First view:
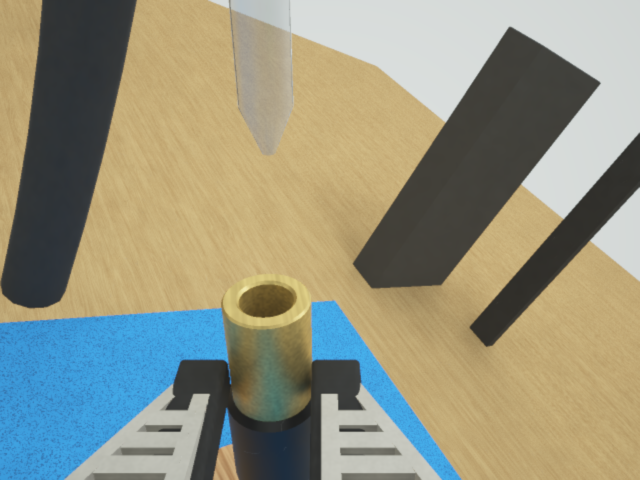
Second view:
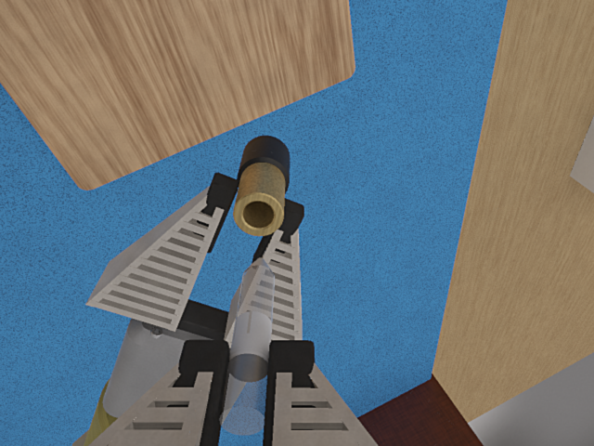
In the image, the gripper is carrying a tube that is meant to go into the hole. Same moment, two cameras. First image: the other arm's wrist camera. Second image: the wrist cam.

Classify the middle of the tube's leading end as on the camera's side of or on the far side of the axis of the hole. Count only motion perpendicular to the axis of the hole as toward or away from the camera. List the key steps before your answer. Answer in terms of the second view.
The second view: leading end at (260, 260), hole at (258, 215)
The first view: leading end at (268, 153), hole at (266, 298)
Let g be the gap along the axis, d the offset away from the second view's camera, and s the offset to the right in the second view
s ≈ 2.4 mm
In the second view it looks 12.5 mm out along the axis: 0.51 g + 0.86 d - 0.01 s = 12.5
In the first view it looks 23.6 mm out along the axis: 0.8 g - 0.59 d + 0.08 s = 23.6
Solving: g = 27.8 mm, d = -1.9 mm
Answer: Camera's side
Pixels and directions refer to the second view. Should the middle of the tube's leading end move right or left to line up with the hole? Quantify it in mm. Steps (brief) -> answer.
Leading end at (260, 260), hole at (258, 215)
Gap along the axis ≈ 27.8 mm
Pushed straight in, it lands at (266, 211)
Its miss has a component of 7.3 px right
Scale that way ≈ 3.02 px/mm
Offset = 7.3 / 3.02 = 2.4 mm
Answer: Left, 2.4 mm
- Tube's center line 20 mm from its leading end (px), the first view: (260, 22)
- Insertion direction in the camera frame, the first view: [0.01, 0.86, 0.51]
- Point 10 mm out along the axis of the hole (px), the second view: (256, 231)
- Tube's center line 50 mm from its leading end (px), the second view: (243, 415)
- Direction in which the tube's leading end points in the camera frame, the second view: [0.00, -0.52, 0.85]
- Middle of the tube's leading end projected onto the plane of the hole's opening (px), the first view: (276, 289)
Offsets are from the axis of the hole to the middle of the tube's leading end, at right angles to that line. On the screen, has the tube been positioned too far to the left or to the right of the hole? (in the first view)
It has been positioned too far to the right.
